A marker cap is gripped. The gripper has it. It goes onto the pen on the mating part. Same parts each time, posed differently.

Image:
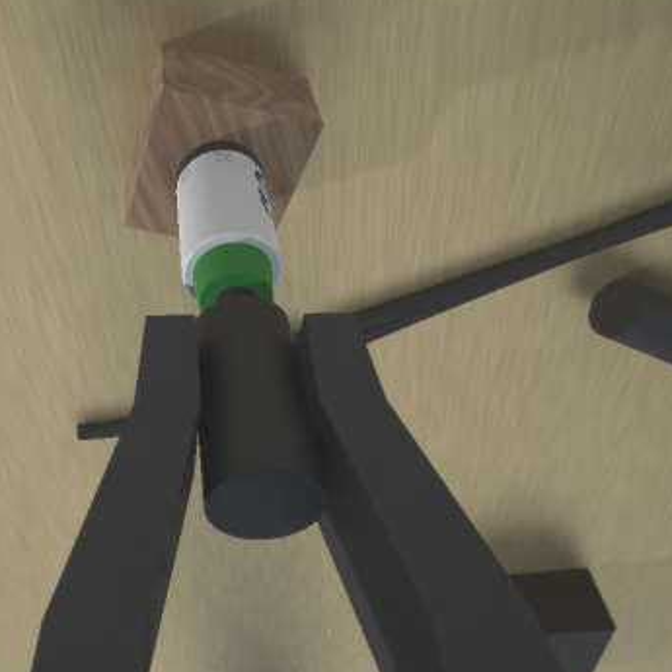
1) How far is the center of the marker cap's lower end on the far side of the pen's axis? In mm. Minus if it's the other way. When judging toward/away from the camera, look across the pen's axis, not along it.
0.0

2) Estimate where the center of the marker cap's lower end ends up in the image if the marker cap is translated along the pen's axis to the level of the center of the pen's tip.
[239, 321]

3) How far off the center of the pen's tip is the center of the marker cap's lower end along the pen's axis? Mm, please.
2.9 mm

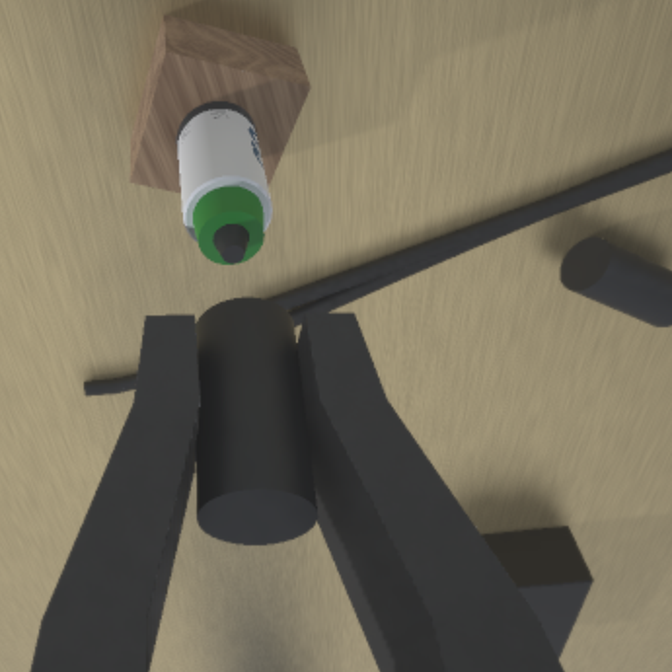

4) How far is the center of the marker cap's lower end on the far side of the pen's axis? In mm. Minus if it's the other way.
-2.8

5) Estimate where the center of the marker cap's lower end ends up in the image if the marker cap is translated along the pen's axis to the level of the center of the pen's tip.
[231, 244]

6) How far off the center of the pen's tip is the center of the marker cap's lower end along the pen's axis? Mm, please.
26.5 mm

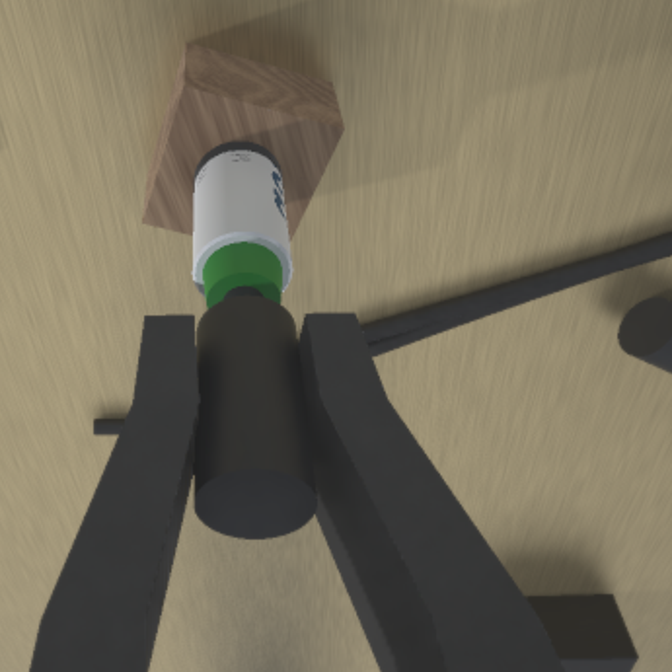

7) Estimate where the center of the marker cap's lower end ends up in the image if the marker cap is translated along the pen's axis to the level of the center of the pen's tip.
[245, 321]

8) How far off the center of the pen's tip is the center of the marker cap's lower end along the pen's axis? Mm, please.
3.0 mm

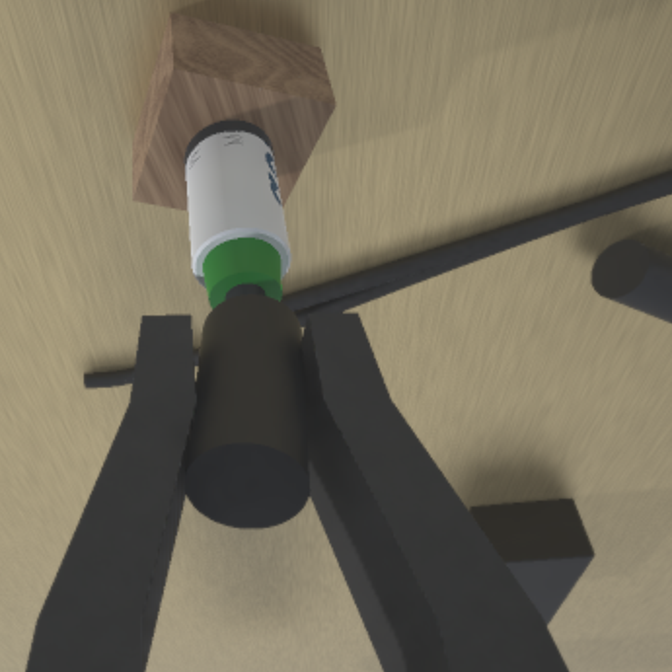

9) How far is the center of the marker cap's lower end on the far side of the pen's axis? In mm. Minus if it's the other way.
-2.0

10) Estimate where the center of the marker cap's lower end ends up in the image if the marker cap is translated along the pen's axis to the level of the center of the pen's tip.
[248, 312]

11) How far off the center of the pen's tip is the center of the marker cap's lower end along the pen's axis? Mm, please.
5.6 mm
